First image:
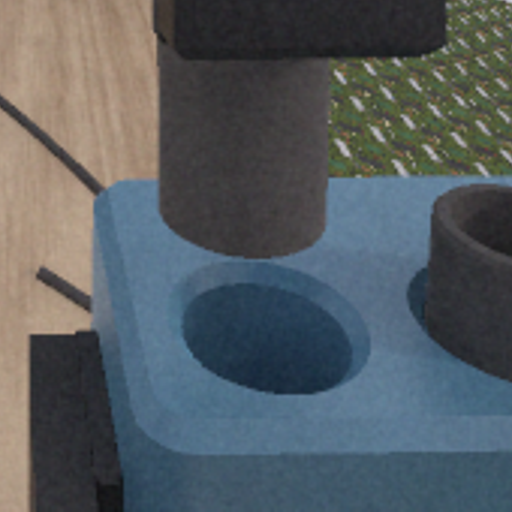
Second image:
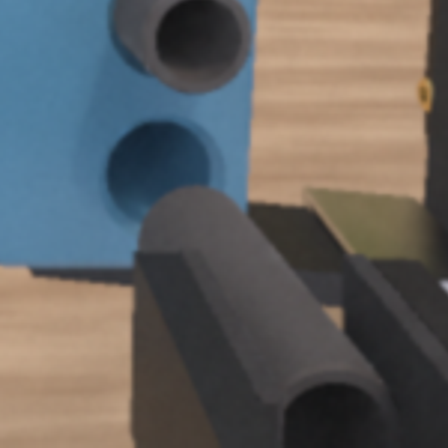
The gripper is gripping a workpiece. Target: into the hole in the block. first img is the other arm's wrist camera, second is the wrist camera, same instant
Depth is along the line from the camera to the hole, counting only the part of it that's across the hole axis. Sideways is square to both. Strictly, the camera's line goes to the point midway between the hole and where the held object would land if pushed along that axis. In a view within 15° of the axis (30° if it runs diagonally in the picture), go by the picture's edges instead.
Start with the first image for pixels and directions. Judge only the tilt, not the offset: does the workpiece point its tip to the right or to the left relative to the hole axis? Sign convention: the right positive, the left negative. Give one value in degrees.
1
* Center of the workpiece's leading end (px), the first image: (240, 209)
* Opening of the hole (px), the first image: (265, 321)
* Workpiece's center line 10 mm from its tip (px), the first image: (241, 89)
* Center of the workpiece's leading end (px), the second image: (193, 241)
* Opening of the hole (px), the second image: (162, 178)
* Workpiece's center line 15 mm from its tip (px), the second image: (255, 330)
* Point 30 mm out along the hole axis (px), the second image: (284, 338)
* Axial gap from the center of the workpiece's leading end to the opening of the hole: 9.7 mm
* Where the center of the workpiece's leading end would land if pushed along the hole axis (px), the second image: (161, 197)
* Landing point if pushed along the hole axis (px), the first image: (236, 321)
